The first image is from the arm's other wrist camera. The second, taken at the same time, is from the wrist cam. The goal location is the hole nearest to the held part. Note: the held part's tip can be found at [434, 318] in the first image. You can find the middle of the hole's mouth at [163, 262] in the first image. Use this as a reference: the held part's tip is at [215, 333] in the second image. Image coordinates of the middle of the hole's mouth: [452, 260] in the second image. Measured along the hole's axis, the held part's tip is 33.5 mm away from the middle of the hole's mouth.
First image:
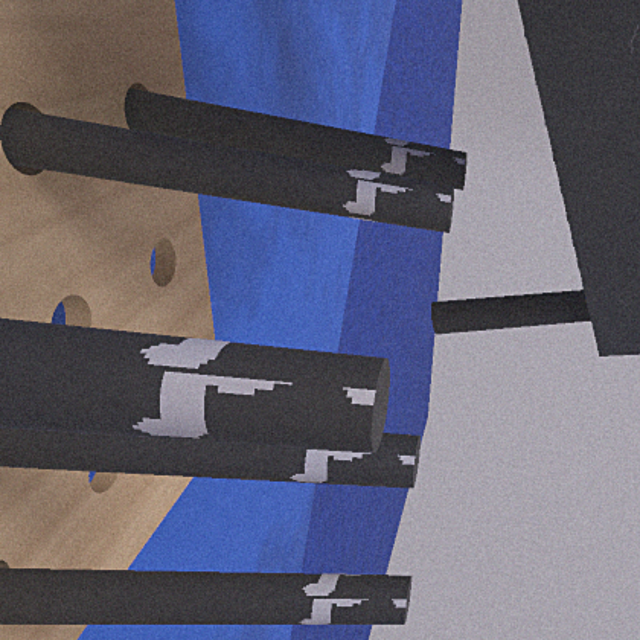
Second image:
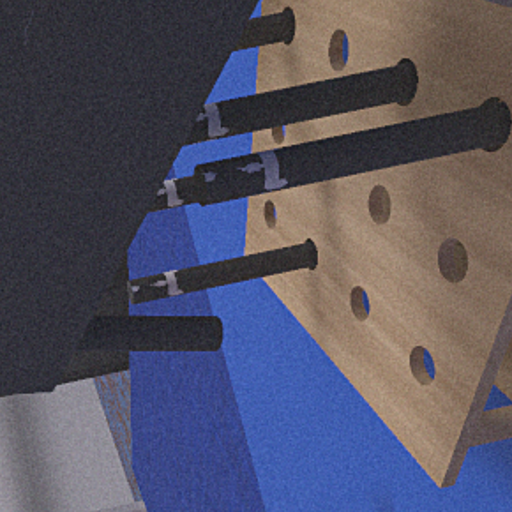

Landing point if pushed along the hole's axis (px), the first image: [169, 285]
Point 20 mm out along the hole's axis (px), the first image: [332, 284]
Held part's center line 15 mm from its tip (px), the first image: [538, 309]
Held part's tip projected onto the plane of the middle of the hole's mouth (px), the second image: [448, 283]
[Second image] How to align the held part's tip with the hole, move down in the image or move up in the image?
Up
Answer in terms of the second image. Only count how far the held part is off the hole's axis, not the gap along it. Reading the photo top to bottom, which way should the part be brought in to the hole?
Toward the top
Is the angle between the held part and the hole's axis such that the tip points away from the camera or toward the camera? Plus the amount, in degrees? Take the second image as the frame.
8° away
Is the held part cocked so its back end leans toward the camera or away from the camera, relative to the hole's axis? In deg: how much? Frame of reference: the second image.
8° toward
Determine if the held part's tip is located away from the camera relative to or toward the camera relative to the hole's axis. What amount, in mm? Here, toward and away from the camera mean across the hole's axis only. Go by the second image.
1.7 mm away
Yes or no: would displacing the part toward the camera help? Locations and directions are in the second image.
Yes
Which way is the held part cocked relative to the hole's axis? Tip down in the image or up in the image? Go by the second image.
Down
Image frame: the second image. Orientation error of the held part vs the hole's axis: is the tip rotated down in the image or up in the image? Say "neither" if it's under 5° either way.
Down
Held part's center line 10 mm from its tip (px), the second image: [146, 333]
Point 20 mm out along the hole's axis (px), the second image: [311, 290]
